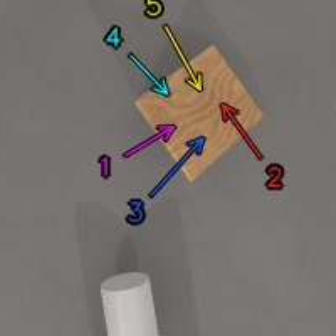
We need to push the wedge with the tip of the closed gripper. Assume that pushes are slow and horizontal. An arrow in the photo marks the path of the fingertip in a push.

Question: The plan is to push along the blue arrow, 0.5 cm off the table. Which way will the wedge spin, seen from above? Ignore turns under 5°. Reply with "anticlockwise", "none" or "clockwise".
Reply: anticlockwise
